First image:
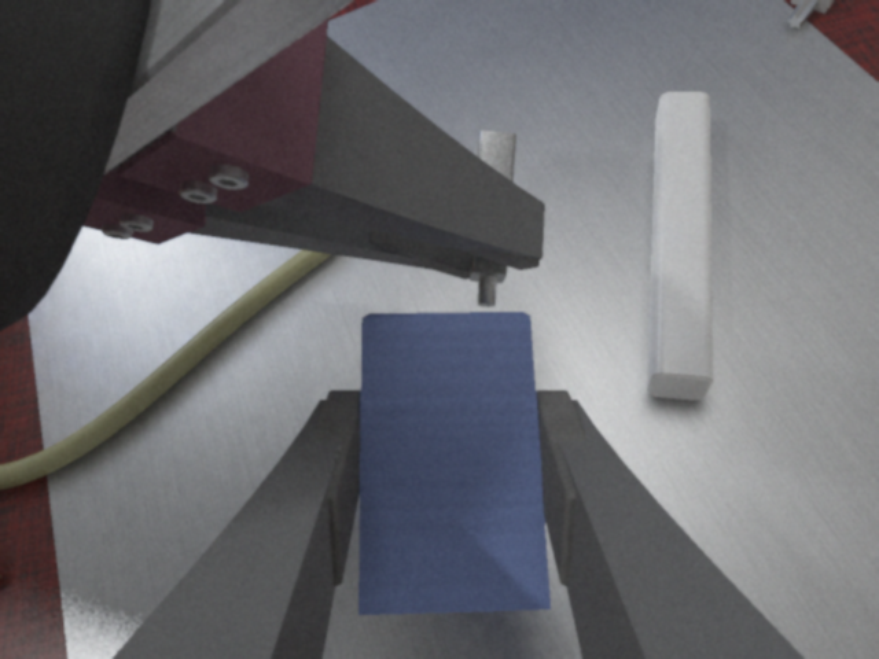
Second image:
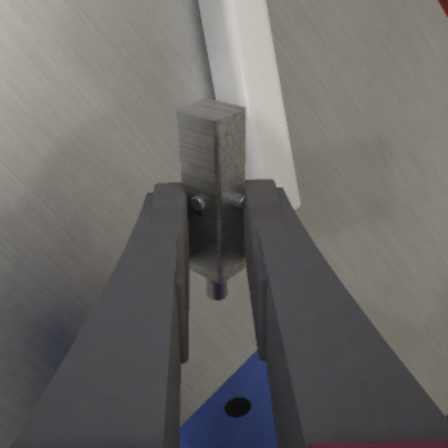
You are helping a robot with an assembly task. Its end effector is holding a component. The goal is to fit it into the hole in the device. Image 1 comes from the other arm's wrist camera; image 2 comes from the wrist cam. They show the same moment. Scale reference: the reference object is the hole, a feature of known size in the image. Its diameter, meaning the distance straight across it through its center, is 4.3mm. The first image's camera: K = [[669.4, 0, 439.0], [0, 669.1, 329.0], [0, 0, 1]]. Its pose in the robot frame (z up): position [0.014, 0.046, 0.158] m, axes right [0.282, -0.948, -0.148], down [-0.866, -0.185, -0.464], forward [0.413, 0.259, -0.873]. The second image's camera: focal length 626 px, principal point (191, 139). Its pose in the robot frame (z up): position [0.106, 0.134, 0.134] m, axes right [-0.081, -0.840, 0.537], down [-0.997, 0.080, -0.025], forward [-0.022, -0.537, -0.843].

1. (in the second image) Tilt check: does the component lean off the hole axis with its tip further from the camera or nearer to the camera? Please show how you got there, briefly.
If it were straight, the component would be seen about 57° from end-on
It's seen about 55° from end-on
Its back end leans 57 - 55 = 2° nearer to the camera, so its tip points further from the camera
Answer: further

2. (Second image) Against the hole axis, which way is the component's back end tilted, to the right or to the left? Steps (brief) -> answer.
Tip at (217, 294)
30 mm back along its center line: (211, 137)
If it were straight, that would be at (180, 138)
The difference has a component of 30.2 px to the right
At about 6.2 px/mm, that's 30.2 / 6.2 = 4.9 mm
Its back end leans asin(4.9 / 30) = 9° that way, so its tip points to the left
Answer: right

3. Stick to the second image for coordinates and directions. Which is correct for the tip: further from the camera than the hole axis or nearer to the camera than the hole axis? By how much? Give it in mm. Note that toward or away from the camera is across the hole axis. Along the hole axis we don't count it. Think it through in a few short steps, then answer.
The second image: tip at (217, 294), hole at (237, 407)
The first image: tip at (486, 305), hole at (427, 334)
Let g be the gap along the axis, d the offset away from the second image's camera, and s the offset to the right in the second image
s ≈ 0.9 mm
In the second image it looks 18.7 mm out along the axis: 0.74 g + 0.67 d = 18.7
In the first image it looks 5.6 mm out along the axis: 0.96 g - 0.22 d + 0.19 s = 5.6
Solving: g = 9.6 mm, d = 17.3 mm
Answer: further, 17.3 mm
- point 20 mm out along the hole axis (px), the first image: (425, 231)
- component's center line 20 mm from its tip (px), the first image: (491, 209)
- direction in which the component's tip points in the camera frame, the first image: [-0.07, 0.98, -0.16]
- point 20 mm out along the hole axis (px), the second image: (212, 300)
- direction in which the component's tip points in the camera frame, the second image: [0.04, 0.93, 0.37]
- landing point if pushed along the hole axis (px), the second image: (227, 338)
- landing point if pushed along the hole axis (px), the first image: (488, 351)

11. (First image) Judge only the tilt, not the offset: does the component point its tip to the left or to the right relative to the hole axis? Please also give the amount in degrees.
left, 6°

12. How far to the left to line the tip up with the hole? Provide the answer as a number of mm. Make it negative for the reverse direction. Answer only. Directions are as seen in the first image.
11.2

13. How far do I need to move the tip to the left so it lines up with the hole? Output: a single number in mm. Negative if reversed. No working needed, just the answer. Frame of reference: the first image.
11.2
